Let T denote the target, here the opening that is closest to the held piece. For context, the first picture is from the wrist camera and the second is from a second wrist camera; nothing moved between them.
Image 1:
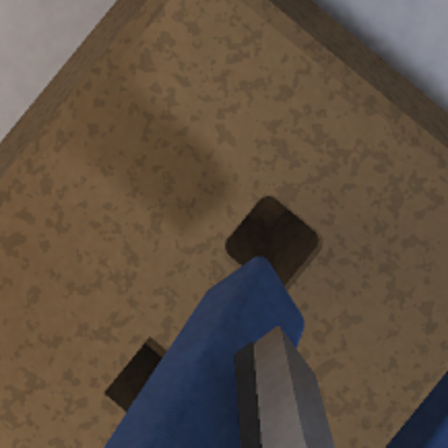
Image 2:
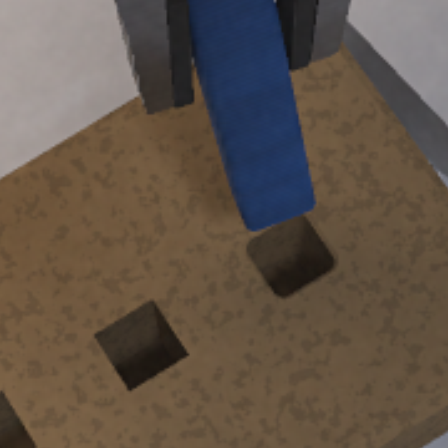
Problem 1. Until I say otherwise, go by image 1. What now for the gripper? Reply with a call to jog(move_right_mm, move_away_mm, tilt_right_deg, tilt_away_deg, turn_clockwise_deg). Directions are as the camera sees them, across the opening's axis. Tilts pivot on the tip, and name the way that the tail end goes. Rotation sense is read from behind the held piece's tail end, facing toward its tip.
jog(2.5, 0.7, 13, 12, -14)
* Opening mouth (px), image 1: [272, 245]
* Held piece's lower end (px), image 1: [254, 310]
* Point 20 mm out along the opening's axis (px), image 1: [290, 367]
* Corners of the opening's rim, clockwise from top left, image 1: [267, 192], [324, 240], [277, 297], [220, 250]
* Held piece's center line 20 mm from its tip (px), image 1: [201, 412]
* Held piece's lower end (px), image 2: [272, 195]
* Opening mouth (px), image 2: [290, 253]
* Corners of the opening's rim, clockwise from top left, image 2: [241, 243], [301, 207], [339, 263], [279, 300]
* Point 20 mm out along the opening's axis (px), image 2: [300, 170]
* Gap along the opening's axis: 12.3 mm
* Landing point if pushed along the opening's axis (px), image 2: [268, 244]
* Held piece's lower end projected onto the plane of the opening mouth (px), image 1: [247, 241]

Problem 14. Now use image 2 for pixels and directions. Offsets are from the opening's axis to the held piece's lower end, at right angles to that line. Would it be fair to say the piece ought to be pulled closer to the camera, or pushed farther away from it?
pulled

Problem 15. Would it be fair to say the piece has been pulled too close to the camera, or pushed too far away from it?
pushed

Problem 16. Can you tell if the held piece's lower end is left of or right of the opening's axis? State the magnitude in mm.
Left, 2.4 mm
